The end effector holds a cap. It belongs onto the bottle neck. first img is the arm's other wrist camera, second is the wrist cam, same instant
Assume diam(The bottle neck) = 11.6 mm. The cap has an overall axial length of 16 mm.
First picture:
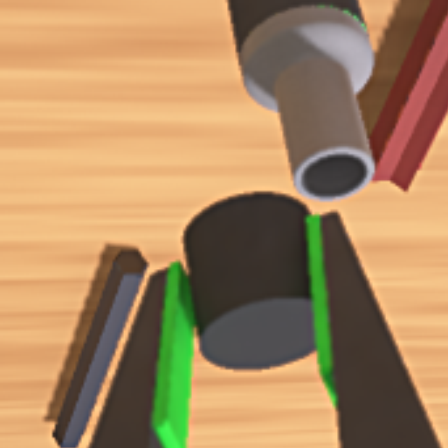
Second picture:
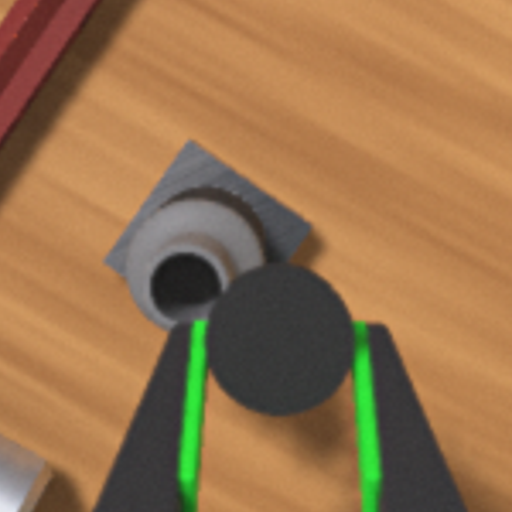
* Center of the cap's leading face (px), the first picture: (247, 228)
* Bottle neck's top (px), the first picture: (334, 175)
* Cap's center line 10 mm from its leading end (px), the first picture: (260, 295)
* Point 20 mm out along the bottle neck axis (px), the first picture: (363, 299)
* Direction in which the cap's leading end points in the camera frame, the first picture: [-0.17, -0.68, 0.71]
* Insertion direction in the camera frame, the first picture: [-0.14, -0.62, 0.77]
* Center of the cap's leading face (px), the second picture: (279, 331)
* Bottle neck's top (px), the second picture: (185, 288)
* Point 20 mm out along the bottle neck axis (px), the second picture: (174, 309)
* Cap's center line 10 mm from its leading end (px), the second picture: (279, 337)
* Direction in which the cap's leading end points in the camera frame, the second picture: [0.00, 0.19, 0.98]
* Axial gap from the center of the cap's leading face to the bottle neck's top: 7 mm
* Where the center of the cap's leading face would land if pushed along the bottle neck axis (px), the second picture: (280, 322)
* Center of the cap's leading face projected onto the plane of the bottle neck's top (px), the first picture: (240, 186)

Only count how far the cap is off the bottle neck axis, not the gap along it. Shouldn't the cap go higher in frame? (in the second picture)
Yes

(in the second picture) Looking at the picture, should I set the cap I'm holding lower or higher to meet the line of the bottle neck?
higher

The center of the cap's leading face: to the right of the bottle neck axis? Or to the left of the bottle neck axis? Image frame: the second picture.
Right

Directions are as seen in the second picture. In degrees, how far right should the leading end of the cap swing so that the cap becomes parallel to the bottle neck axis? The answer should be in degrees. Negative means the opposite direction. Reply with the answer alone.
-0.1

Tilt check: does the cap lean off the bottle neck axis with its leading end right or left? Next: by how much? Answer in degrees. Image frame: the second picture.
0.1° right

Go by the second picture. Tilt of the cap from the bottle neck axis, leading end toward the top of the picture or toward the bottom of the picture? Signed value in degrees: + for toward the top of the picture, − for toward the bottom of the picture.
-4.9

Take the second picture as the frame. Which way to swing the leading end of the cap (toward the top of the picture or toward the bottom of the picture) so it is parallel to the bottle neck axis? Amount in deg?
4.9° up

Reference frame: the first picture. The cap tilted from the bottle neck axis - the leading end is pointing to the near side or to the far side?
Near side

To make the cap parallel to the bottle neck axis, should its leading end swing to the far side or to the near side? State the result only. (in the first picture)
Far side
